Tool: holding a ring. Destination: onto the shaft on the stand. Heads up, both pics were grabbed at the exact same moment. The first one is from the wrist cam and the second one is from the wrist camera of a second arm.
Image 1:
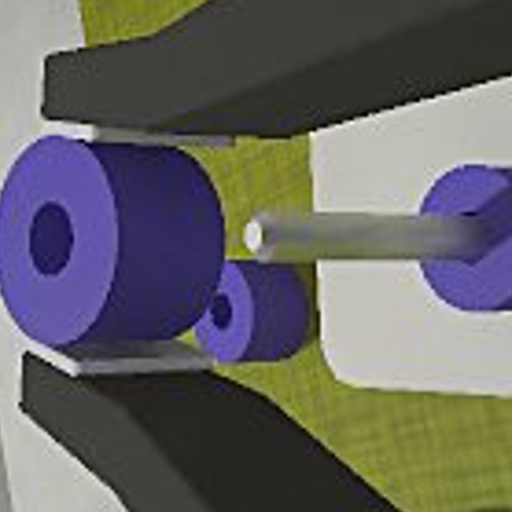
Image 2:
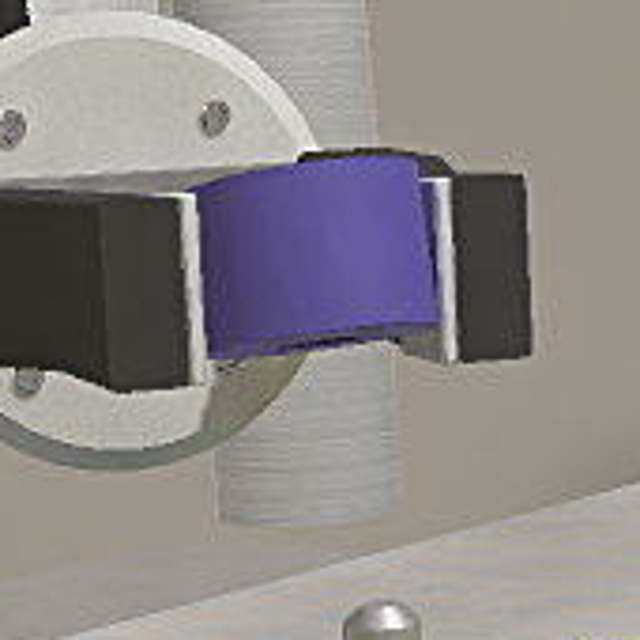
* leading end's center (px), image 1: (157, 241)
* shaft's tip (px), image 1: (253, 235)
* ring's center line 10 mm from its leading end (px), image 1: (101, 240)
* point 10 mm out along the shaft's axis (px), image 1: (201, 235)
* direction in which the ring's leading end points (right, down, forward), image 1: [0.78, 0.06, 0.62]
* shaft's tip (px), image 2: (380, 604)
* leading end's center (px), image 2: (319, 342)
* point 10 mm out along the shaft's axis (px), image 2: (374, 511)
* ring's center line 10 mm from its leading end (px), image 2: (307, 254)
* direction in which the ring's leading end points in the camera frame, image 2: [0.14, 0.99, -0.04]
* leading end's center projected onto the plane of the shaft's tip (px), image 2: (334, 583)
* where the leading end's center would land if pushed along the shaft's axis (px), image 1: (311, 243)
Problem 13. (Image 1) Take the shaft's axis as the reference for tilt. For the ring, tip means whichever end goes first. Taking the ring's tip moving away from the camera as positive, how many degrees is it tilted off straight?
9°
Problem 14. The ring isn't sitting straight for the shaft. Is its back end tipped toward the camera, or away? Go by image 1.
Toward
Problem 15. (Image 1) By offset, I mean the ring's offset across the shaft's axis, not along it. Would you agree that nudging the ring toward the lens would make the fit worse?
Yes
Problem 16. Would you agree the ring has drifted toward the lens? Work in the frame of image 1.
Yes
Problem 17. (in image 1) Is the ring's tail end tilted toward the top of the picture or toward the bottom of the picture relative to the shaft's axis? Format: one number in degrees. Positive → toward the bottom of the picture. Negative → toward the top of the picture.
-1
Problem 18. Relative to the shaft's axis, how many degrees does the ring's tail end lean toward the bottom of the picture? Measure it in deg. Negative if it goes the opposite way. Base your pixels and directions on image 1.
-1
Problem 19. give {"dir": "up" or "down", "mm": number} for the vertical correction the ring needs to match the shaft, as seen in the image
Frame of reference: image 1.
{"dir": "up", "mm": 1.0}
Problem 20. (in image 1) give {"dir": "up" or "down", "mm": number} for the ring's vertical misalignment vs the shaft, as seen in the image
{"dir": "down", "mm": 1.0}
